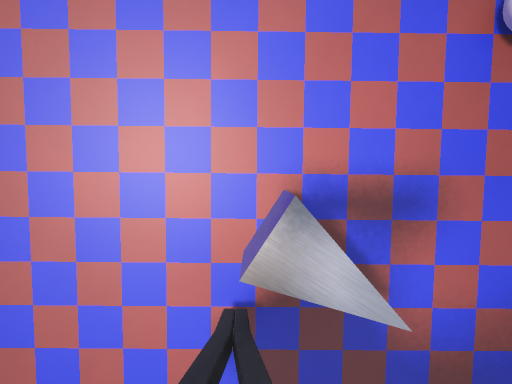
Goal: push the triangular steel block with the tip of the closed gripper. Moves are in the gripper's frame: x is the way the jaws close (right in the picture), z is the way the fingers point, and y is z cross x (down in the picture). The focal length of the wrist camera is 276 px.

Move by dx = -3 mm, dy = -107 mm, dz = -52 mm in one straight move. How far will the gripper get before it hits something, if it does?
About 30 mm
